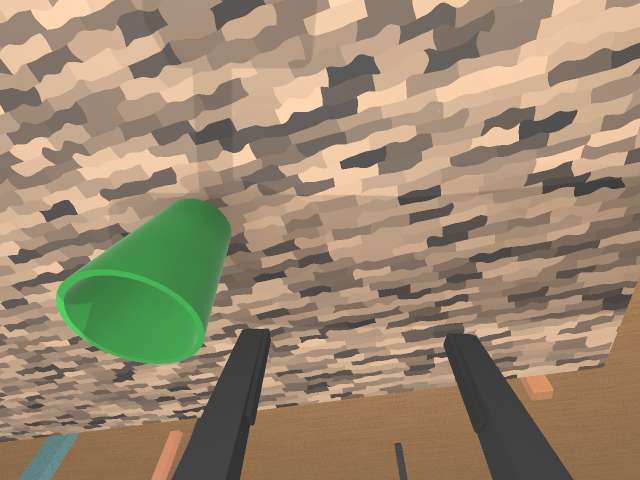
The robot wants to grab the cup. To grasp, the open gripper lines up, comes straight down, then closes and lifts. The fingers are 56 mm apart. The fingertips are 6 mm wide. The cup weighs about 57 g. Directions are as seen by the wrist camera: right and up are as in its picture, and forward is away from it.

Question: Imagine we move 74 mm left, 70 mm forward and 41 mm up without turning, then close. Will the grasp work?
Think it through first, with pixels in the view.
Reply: Open fingertips: (159, 220) and (259, 222)
Their height above the table: 46 mm
Way in: a finger hits the cup at (114, 275).
Answer: No
